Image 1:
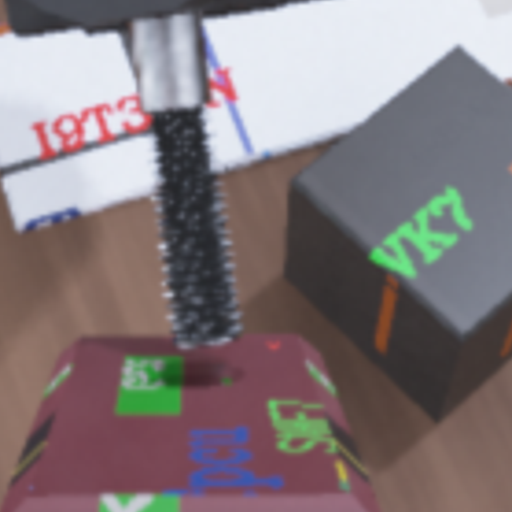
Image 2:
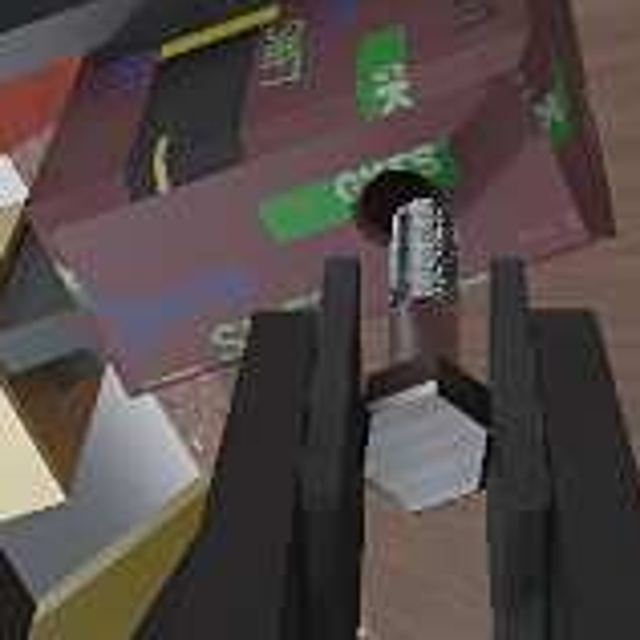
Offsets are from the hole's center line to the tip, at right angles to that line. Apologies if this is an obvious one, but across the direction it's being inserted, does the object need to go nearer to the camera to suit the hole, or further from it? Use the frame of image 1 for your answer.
nearer

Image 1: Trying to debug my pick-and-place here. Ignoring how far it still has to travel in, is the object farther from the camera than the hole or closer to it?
Farther

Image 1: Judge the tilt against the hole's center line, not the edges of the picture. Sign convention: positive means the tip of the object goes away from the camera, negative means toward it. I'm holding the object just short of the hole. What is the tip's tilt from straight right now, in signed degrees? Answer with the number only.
-3

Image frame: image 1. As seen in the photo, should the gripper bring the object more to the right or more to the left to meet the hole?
It should bring it more to the left.

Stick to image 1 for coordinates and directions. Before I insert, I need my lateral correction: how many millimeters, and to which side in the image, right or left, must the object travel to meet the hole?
1 mm, left

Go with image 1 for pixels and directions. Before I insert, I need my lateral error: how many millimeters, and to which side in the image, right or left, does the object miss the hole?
1 mm, right

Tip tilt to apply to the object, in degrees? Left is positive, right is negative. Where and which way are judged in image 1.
+7°
